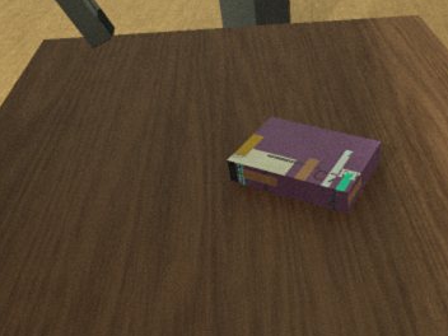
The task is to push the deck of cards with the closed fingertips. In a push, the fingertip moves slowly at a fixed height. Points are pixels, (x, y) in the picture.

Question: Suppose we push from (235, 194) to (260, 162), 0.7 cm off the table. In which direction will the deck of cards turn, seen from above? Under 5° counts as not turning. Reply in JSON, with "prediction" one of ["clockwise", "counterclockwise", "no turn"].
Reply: {"prediction": "clockwise"}
